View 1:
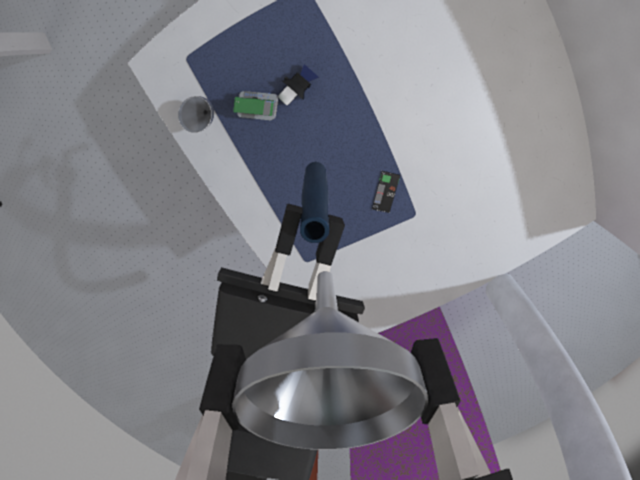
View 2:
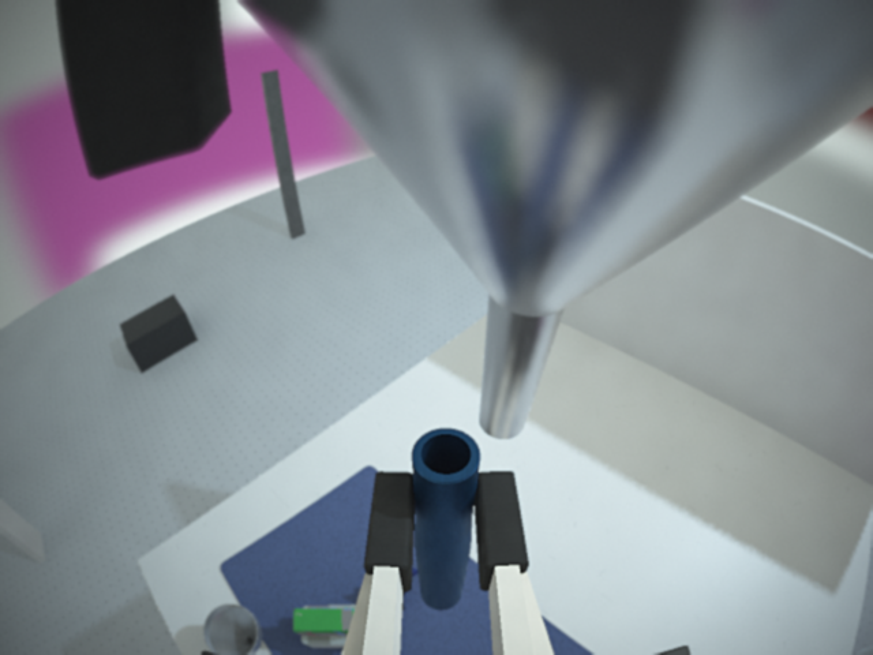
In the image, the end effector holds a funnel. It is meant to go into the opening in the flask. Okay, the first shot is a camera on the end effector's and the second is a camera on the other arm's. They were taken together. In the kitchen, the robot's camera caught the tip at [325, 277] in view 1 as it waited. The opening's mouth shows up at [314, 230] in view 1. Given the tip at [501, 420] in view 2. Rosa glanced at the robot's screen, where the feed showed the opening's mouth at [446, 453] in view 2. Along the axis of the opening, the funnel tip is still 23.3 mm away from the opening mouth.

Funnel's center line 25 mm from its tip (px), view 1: [326, 317]
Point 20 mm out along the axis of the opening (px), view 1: [314, 251]
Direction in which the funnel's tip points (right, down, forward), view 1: [-0.01, -0.51, 0.86]
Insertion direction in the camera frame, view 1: [-0.01, -0.47, 0.88]
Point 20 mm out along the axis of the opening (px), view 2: [448, 388]
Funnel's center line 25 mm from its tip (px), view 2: [529, 284]
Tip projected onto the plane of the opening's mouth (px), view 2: [487, 493]
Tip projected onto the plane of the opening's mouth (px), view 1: [324, 251]

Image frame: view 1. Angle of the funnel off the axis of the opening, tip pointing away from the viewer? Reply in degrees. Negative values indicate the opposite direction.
-3

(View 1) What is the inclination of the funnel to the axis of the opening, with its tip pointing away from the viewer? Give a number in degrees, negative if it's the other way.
-3

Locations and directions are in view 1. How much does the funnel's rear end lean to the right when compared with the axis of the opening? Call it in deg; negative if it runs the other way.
0

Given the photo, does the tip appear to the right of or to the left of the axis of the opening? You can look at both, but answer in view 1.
Right

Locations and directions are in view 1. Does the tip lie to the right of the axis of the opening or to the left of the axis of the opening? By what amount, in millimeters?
5 mm right

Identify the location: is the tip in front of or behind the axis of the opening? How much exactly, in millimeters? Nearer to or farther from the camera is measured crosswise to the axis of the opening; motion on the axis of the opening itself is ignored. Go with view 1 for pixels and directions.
12 mm behind

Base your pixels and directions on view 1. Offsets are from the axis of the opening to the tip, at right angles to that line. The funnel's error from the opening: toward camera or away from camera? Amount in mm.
Away from camera, 12 mm.
